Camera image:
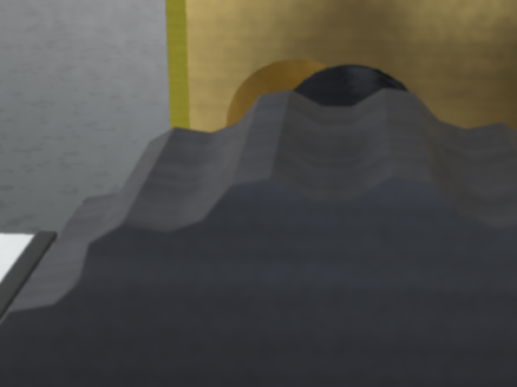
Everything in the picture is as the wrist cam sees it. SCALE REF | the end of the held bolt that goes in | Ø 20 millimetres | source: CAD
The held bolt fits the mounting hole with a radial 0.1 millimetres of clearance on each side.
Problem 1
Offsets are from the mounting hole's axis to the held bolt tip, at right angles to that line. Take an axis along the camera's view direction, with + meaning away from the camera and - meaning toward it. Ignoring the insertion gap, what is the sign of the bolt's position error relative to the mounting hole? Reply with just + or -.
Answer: -
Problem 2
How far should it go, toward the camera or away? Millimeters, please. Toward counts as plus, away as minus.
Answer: -2.9 mm
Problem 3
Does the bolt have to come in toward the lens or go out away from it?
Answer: out
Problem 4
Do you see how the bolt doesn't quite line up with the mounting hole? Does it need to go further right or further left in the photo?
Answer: It needs to go further left.
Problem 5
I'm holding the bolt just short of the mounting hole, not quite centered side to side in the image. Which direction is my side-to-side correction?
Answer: Leftward.
